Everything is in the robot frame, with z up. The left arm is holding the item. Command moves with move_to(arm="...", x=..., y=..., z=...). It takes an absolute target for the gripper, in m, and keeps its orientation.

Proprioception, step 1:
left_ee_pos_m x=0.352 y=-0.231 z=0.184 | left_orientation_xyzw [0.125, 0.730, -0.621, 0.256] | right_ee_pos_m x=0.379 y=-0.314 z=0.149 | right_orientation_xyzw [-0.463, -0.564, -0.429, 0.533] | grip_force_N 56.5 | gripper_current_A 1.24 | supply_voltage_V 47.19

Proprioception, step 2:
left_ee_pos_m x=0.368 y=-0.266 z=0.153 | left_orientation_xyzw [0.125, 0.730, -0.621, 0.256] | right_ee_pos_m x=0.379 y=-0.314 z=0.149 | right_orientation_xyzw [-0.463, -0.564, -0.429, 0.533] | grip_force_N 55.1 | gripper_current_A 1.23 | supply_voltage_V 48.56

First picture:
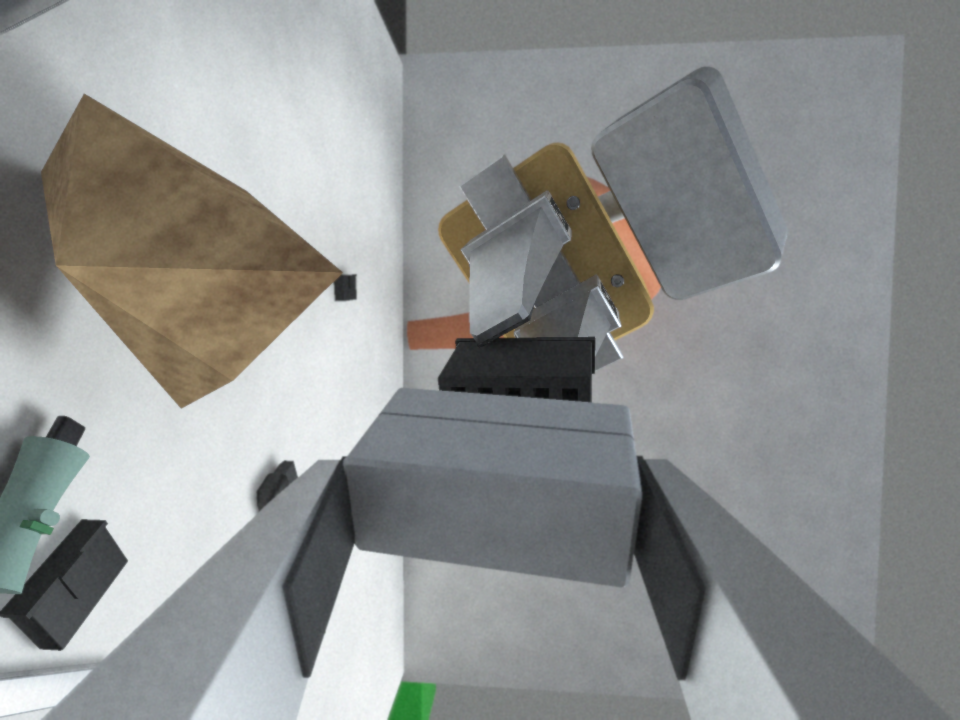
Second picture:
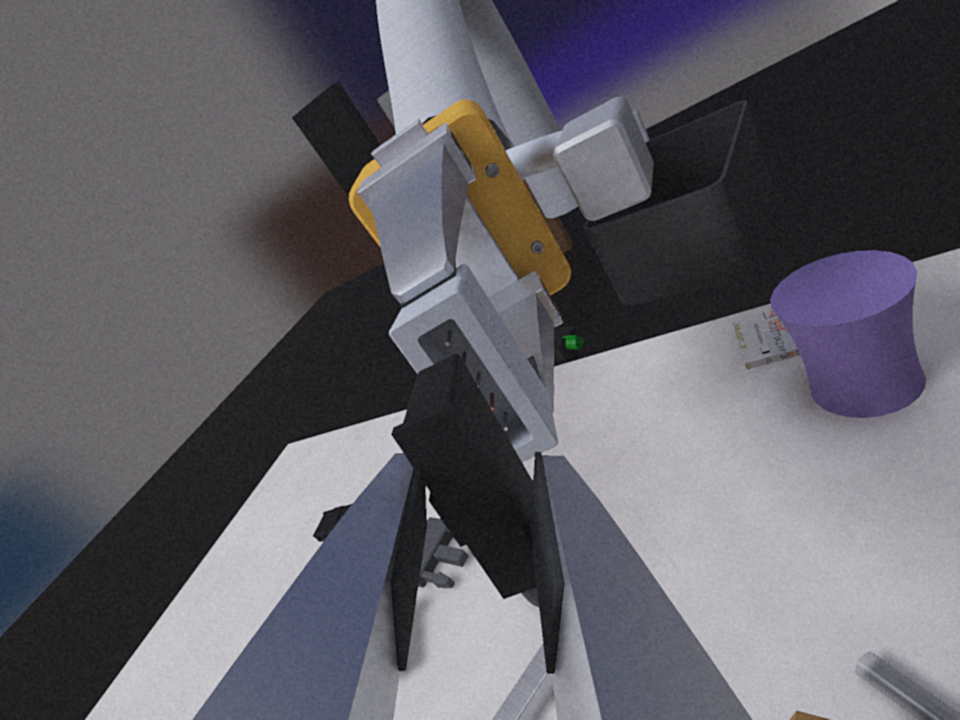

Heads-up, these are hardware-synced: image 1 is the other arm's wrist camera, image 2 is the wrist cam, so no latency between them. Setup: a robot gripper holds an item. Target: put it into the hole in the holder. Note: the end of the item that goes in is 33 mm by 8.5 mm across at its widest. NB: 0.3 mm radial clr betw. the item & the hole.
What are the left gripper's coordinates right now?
x=0.368 y=-0.266 z=0.153
